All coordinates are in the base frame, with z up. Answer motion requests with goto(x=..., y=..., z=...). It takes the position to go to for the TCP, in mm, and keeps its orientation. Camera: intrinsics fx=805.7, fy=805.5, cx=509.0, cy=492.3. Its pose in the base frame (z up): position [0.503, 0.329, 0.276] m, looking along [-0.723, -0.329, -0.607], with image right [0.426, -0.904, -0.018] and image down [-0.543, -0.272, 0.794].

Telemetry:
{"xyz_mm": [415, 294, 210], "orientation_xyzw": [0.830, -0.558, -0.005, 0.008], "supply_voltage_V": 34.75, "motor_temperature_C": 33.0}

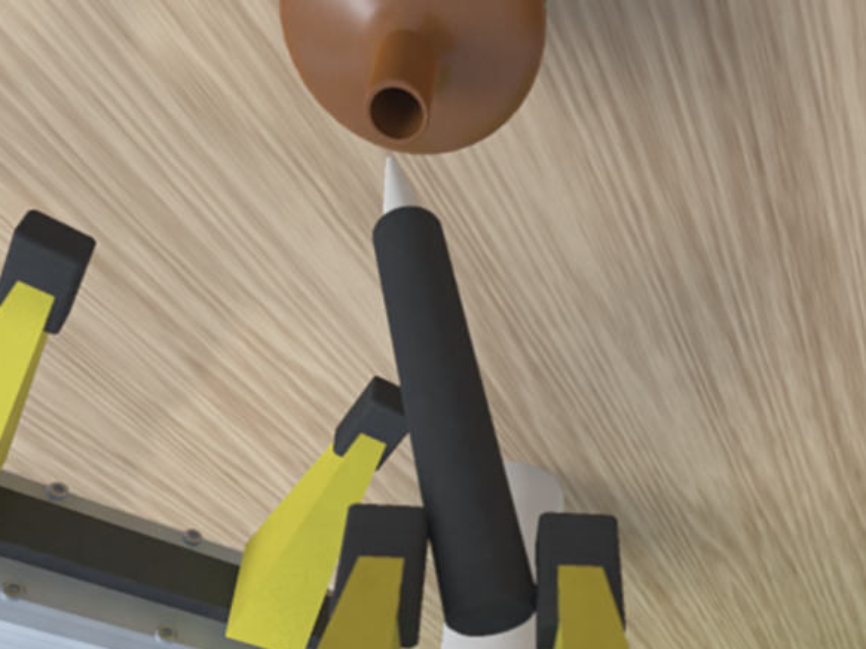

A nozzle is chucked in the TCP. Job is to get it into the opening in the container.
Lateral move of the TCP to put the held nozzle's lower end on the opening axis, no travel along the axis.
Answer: goto(x=418, y=295, z=210)
